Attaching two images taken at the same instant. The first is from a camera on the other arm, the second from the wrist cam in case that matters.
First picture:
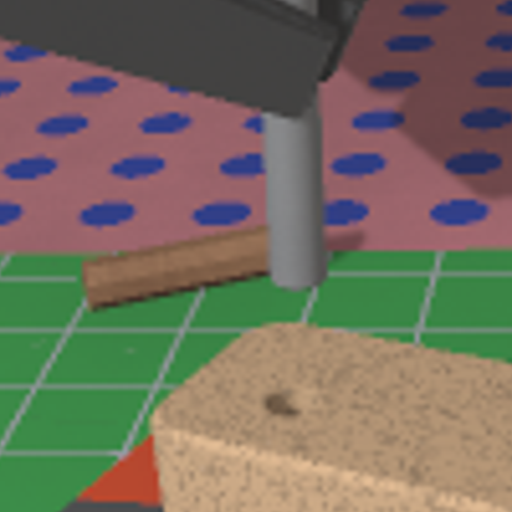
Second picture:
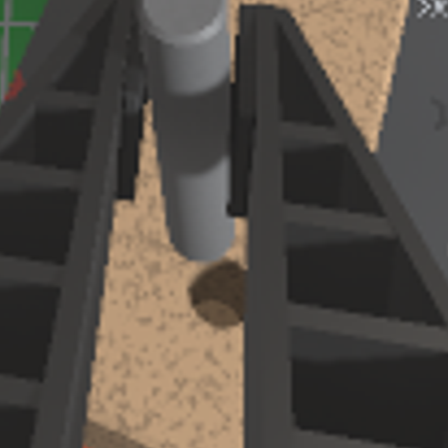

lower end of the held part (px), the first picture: [298, 281]
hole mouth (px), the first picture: [293, 401]
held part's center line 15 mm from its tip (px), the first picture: [294, 183]
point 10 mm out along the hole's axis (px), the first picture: [286, 342]
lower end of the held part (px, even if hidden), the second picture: [200, 229]
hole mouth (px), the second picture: [221, 291]
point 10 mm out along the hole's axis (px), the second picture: [225, 268]
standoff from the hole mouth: 18.3 mm
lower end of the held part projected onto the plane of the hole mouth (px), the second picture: [195, 274]
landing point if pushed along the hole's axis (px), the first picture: [310, 391]
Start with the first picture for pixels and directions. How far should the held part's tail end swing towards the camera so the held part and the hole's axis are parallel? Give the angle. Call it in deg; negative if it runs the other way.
3
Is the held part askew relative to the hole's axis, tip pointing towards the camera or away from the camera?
towards
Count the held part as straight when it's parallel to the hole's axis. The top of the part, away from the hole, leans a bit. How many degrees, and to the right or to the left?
3° to the right
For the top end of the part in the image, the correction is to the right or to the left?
left
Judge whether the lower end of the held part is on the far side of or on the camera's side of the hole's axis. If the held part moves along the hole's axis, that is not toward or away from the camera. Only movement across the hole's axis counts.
far side
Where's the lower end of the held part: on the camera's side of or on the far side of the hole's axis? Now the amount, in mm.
2.7 mm to the far side
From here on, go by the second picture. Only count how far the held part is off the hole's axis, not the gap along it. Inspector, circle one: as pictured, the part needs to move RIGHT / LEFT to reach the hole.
Right
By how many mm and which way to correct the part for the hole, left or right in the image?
3.6 mm right
